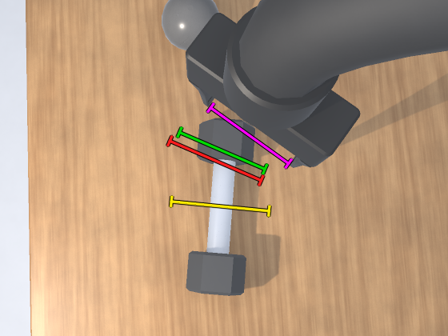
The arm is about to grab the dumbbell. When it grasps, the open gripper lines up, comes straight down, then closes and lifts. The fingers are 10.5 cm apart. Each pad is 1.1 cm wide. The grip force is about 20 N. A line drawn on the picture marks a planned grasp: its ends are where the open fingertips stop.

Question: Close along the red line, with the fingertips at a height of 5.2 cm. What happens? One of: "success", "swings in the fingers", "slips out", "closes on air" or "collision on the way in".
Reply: slips out
